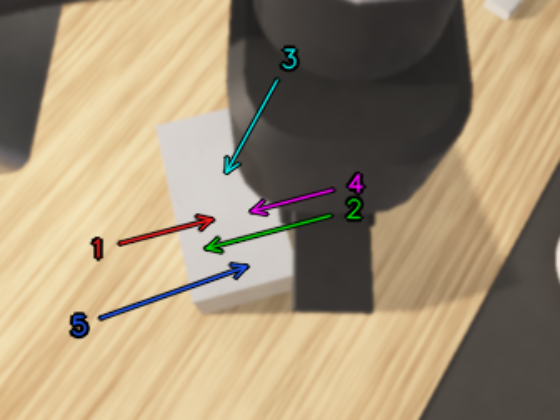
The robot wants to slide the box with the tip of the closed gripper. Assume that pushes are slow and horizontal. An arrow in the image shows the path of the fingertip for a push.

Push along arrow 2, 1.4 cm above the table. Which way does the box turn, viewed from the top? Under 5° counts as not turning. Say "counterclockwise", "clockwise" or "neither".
clockwise
